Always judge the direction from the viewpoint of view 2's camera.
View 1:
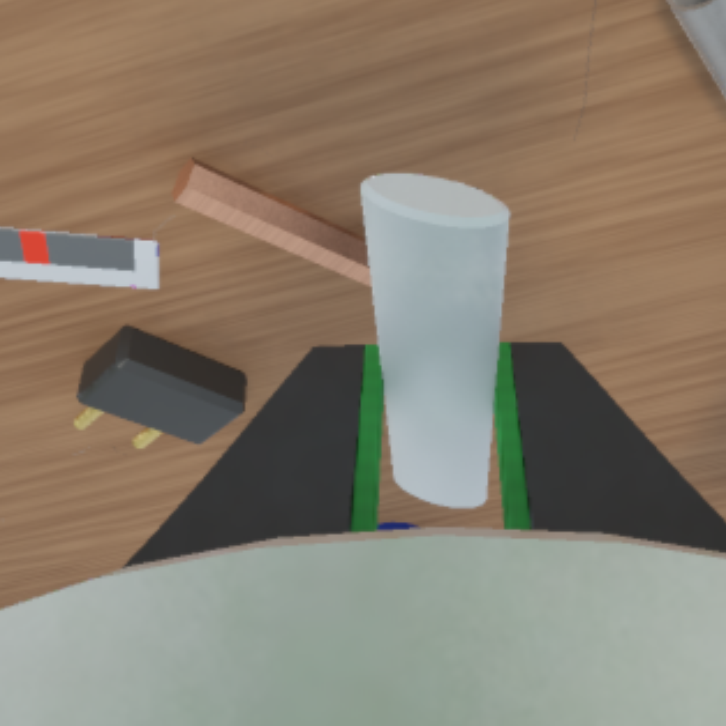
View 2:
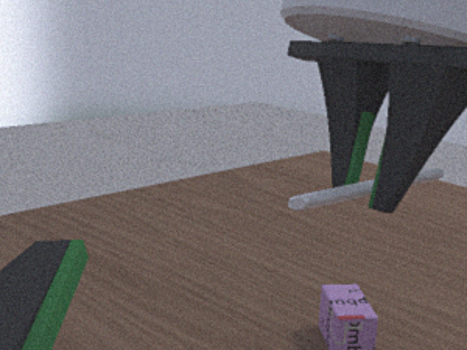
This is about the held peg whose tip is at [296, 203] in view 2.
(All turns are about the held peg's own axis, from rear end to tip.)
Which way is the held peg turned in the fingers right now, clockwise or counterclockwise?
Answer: counterclockwise
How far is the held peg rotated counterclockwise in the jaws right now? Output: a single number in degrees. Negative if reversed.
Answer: 17
